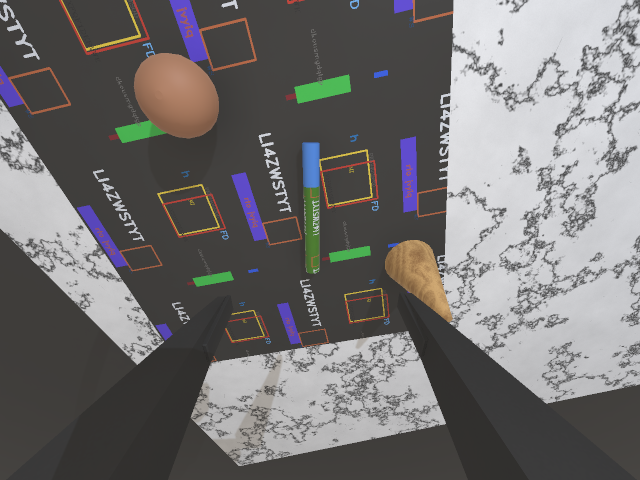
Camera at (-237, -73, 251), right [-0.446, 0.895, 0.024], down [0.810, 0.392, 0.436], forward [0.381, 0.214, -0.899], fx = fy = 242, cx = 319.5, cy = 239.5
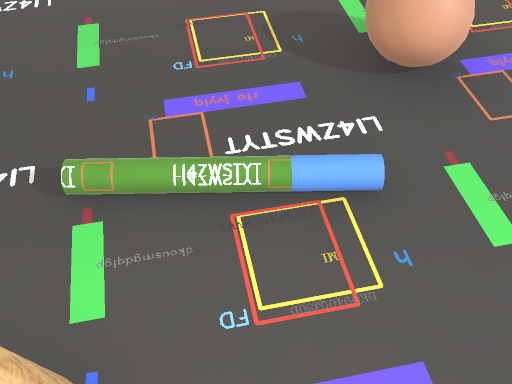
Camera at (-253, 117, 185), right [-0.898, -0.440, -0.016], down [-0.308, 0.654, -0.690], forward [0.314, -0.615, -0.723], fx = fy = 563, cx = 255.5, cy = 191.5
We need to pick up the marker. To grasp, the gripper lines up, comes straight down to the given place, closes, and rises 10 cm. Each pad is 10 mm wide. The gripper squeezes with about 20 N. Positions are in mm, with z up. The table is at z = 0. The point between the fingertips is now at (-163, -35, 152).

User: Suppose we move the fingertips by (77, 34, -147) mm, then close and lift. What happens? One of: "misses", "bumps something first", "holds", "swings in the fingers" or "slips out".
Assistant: misses

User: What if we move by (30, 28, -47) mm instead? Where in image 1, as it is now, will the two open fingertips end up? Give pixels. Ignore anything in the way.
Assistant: (273, 301) and (385, 299)

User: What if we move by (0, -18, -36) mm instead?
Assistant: (221, 254) and (357, 253)

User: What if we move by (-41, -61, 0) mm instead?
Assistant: (114, 175) and (331, 174)

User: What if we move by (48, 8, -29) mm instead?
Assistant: (234, 326) and (355, 324)
